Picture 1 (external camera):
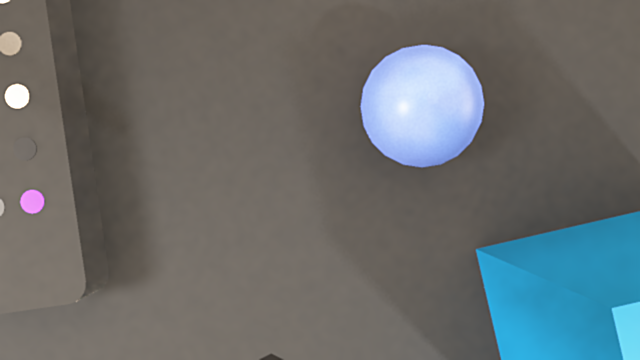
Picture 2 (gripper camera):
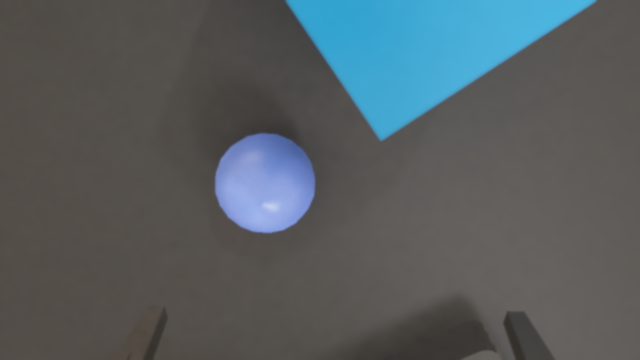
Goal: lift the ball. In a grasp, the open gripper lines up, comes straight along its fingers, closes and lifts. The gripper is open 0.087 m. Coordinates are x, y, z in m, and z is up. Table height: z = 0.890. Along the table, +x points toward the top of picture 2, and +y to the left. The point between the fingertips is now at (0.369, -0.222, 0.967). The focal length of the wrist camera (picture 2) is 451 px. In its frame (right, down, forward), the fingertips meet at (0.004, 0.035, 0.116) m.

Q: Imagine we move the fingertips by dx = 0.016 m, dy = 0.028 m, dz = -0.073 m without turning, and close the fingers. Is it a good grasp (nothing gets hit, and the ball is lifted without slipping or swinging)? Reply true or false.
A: true
